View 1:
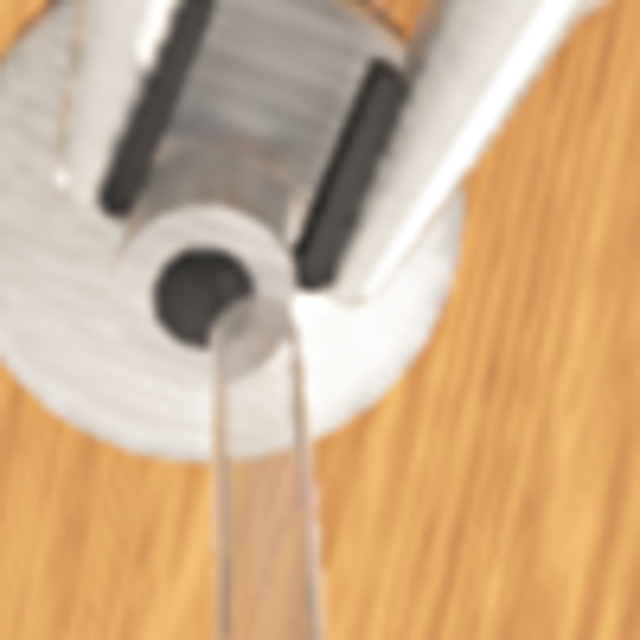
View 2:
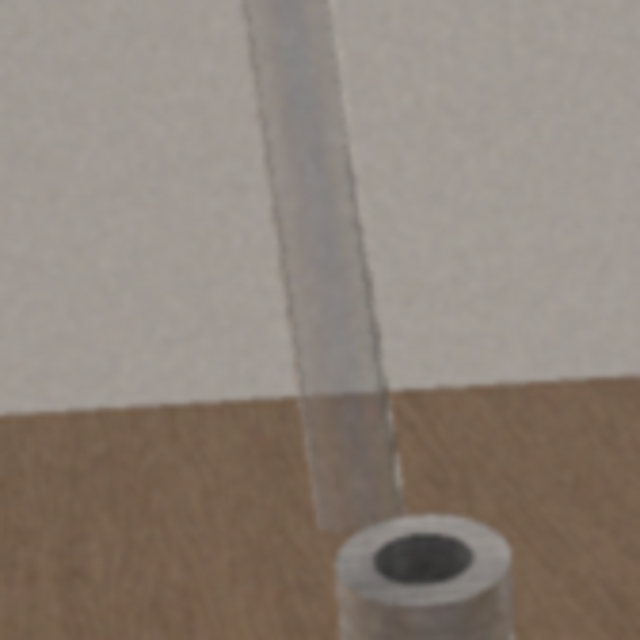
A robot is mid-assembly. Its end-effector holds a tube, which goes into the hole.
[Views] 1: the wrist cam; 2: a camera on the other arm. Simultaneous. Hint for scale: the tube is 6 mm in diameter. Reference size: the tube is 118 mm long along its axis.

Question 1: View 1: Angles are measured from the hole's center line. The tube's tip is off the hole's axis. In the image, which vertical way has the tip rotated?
Up
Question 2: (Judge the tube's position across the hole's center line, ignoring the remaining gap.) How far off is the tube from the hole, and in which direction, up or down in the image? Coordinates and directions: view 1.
2 mm down
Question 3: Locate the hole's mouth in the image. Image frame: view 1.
[204, 298]
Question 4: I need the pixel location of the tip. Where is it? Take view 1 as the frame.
[257, 341]
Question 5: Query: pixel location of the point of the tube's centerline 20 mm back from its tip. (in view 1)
[263, 468]
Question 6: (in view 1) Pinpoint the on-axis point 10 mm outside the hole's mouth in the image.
[202, 325]
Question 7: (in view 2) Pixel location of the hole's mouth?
[423, 558]
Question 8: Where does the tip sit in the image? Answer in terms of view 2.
[361, 516]
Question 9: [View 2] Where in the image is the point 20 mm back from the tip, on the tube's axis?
[319, 232]
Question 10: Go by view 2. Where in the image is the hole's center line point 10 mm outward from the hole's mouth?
[416, 428]
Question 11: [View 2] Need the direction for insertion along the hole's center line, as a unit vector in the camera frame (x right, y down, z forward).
[0.03, 0.93, 0.36]
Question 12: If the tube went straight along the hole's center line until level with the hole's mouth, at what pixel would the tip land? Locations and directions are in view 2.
[363, 555]
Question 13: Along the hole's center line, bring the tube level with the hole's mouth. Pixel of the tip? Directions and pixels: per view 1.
[257, 333]
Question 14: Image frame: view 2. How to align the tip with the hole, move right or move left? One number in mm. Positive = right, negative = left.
4
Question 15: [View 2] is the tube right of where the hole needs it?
no
